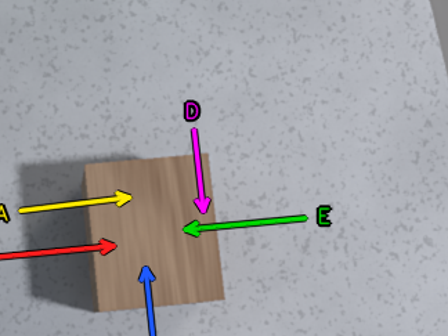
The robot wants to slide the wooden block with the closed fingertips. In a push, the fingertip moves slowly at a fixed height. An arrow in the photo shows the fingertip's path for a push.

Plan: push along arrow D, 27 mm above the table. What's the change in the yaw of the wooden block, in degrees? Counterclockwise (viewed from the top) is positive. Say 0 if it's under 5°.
-24
